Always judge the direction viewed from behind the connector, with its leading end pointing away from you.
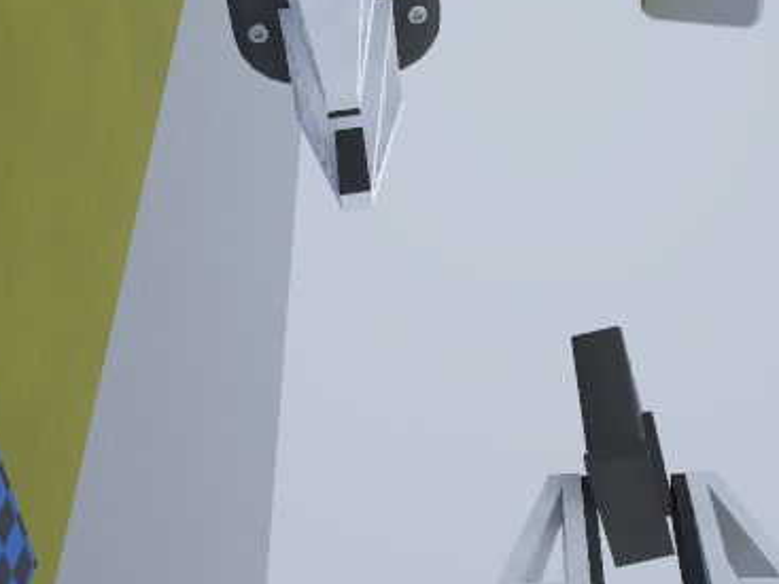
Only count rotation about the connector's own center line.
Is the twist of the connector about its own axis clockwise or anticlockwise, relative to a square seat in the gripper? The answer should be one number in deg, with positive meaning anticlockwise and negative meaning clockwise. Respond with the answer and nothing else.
+13
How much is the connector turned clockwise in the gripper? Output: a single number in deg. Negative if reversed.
-13
